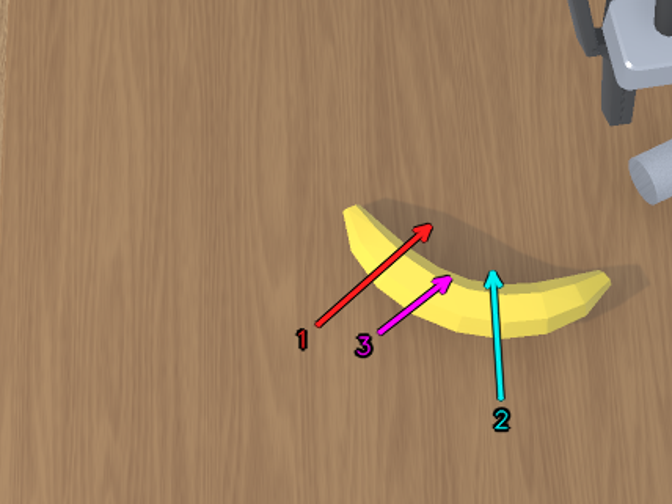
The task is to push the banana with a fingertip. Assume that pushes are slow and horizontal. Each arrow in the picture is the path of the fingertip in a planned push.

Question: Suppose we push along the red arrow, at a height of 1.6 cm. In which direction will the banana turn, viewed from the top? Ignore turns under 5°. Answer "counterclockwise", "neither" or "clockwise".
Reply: clockwise
